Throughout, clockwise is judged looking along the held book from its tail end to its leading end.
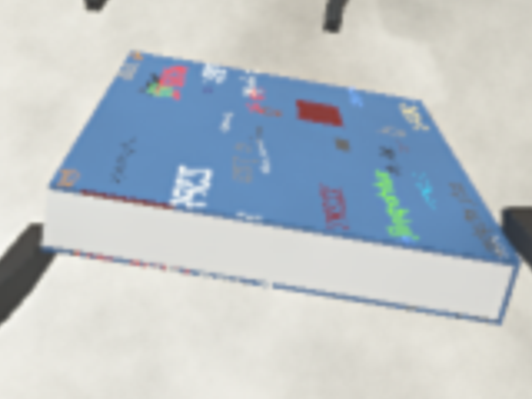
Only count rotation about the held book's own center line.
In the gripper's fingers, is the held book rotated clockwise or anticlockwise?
Clockwise

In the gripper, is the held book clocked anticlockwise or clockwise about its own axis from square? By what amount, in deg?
Clockwise, 13°
